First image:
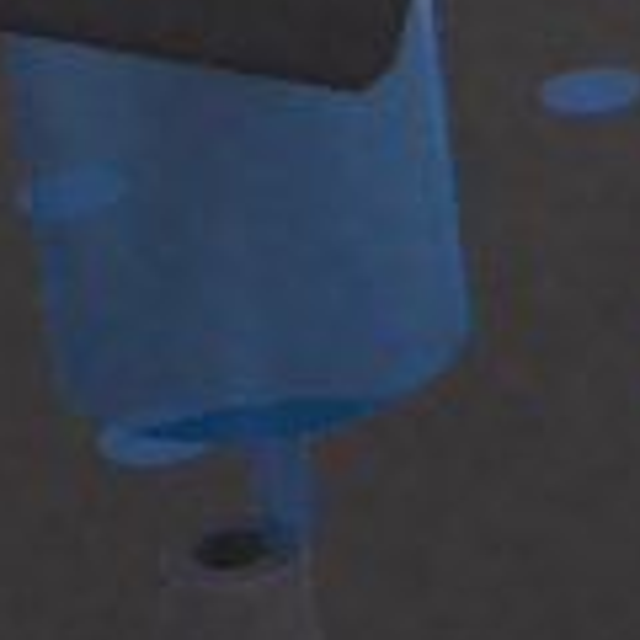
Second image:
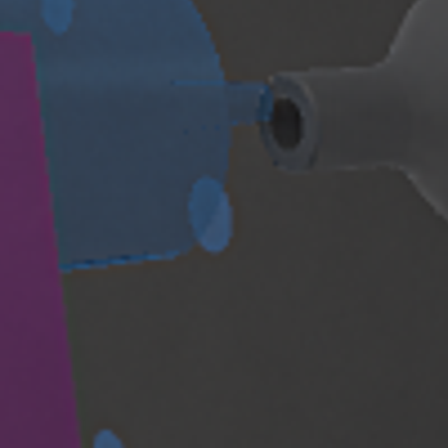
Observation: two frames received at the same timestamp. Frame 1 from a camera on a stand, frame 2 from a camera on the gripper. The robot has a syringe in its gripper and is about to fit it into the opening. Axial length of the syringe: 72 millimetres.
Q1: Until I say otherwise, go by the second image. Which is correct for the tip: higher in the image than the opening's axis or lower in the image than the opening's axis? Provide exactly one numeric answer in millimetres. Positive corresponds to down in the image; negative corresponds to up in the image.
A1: -2.0
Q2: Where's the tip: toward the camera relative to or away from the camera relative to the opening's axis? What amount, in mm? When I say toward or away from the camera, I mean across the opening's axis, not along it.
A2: away, 2.7 mm
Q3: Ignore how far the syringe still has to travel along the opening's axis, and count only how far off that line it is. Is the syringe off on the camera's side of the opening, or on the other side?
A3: the other side
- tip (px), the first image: [287, 531]
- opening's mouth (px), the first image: [231, 549]
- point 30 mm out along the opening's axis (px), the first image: [167, 76]
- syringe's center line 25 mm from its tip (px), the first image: [236, 141]
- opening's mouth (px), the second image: [286, 123]
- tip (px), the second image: [262, 101]
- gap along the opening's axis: 0.1 mm
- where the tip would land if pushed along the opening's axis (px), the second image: [263, 101]
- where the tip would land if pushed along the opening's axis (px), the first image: [287, 533]
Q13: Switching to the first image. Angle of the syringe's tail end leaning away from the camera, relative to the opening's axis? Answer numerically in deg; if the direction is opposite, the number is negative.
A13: 0
